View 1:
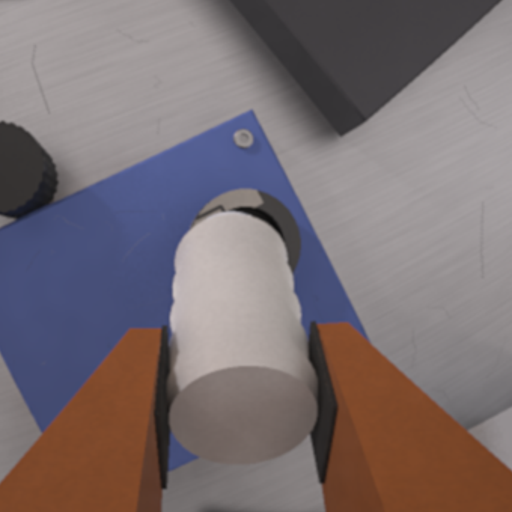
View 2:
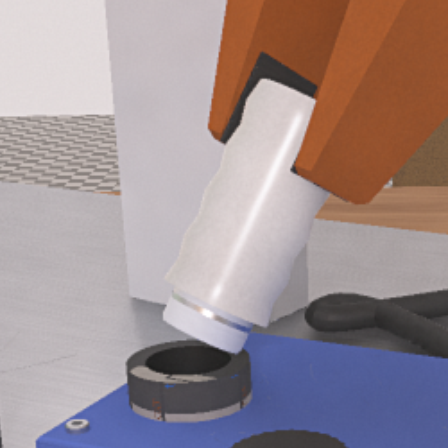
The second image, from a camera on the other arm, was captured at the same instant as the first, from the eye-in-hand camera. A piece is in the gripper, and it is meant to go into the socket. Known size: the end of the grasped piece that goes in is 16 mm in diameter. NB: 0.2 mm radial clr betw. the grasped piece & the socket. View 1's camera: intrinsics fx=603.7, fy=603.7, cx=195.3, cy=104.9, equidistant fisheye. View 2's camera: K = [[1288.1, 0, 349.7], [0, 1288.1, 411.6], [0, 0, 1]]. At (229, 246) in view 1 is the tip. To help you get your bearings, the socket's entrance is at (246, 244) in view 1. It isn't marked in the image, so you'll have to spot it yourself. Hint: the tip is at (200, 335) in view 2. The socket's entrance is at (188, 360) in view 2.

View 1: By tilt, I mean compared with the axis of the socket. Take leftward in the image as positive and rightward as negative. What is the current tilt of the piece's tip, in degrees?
-5°
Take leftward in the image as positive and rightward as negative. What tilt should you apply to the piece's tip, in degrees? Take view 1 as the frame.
5°
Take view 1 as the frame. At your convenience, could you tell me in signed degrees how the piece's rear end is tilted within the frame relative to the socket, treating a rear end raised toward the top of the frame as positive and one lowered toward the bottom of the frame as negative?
-30°
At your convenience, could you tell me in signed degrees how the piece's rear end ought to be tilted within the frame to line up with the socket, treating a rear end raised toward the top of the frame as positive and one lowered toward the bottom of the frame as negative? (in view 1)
+30°
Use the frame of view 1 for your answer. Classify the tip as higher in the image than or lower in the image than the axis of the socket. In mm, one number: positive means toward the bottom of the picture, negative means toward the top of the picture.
0.3
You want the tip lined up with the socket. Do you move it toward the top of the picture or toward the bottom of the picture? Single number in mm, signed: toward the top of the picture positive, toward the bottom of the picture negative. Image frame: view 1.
0.3
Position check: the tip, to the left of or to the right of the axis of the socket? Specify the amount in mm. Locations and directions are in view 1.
left, 4.4 mm
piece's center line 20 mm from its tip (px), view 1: (234, 303)
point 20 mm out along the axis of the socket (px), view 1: (266, 243)
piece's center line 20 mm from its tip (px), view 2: (245, 238)
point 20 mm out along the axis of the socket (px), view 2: (181, 258)
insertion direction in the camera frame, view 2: [0.01, 0.92, 0.39]
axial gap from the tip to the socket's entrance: 6.0 mm
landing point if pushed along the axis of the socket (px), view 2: (202, 366)
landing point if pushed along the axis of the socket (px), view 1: (225, 246)
